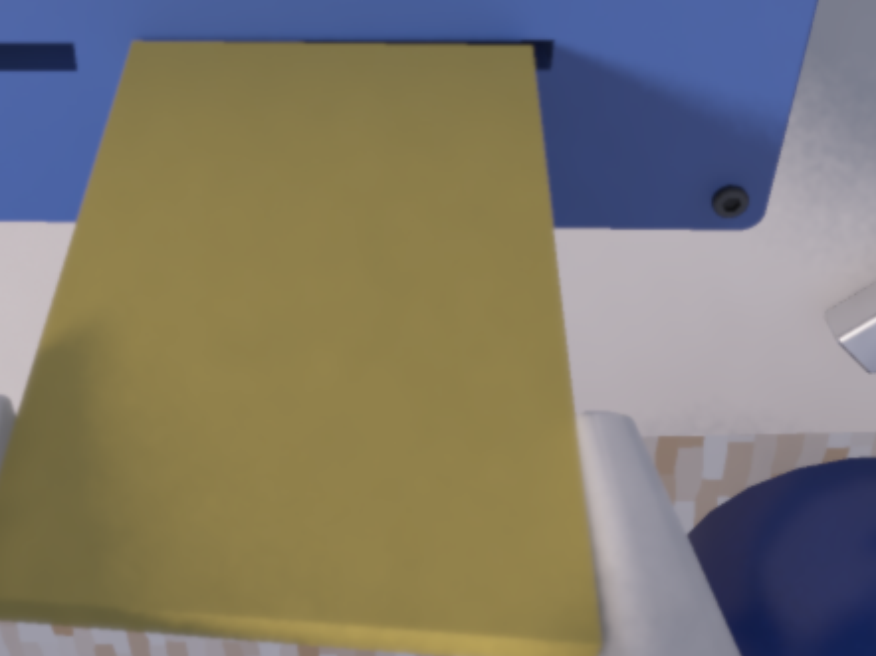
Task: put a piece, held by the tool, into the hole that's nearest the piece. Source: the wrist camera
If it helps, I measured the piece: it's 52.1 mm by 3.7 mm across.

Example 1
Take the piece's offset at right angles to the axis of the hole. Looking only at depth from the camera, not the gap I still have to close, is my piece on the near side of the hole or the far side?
It's on the near side.
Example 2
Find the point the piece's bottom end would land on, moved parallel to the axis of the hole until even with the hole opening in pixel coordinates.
(328,50)
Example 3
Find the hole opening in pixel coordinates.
(349,55)
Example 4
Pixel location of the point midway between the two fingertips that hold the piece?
(288,430)
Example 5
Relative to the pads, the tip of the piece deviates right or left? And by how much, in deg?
right, 1.9°
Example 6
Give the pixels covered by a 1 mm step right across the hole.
7.6
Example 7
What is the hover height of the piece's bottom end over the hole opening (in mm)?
1 mm
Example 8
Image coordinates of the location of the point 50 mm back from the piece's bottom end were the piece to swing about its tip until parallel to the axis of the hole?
(315,273)
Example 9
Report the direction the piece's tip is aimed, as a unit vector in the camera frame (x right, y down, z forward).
[0.12, -0.69, 0.71]
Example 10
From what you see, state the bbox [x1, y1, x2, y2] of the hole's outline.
[152, 39, 554, 70]
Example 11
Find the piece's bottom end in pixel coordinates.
(327,54)
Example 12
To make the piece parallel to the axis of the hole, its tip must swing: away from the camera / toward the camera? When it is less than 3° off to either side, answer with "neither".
away
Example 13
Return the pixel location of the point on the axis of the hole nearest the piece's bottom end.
(349,59)
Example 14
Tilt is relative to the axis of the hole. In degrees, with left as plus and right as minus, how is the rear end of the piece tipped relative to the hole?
+1.6°
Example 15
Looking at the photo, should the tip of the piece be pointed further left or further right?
It should be pointed further left.
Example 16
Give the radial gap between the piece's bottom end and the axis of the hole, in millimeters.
3 mm
